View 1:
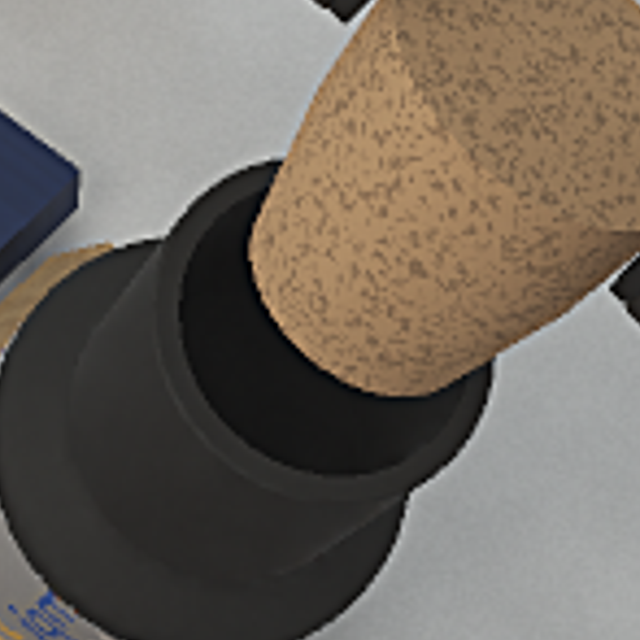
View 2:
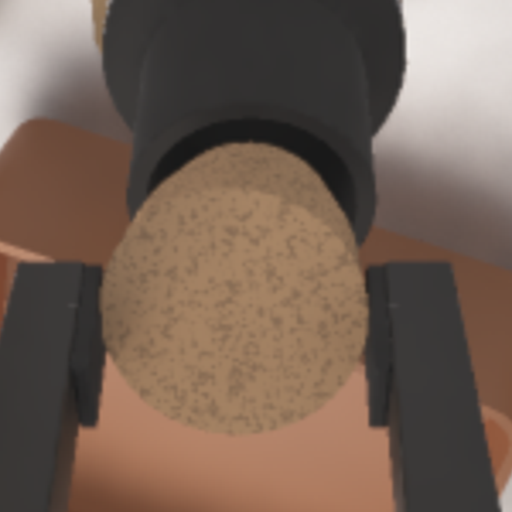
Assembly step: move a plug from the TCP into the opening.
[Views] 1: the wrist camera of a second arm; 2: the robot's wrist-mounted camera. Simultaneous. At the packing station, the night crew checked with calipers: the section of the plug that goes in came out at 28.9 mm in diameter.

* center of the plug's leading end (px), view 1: (363, 287)
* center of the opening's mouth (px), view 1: (327, 327)
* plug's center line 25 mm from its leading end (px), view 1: (525, 108)
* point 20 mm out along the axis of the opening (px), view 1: (413, 244)
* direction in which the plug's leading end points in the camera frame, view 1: [-0.39, 0.43, 0.81]
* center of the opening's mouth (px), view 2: (251, 205)
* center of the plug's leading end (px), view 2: (249, 226)
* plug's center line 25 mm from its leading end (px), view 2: (235, 301)
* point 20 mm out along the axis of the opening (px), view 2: (249, 303)
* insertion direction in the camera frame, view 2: [0.00, -0.66, 0.75]
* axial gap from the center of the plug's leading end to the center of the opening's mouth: 6.7 mm
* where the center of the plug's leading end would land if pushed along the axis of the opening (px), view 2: (249, 196)
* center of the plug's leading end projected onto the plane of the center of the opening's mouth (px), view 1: (336, 313)
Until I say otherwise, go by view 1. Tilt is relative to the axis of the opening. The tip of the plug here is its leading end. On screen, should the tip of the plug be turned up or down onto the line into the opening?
up
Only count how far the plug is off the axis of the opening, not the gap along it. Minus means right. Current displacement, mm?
-1.0 mm
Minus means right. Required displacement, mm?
1.0 mm
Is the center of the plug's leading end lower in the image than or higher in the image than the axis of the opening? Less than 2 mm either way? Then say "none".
none
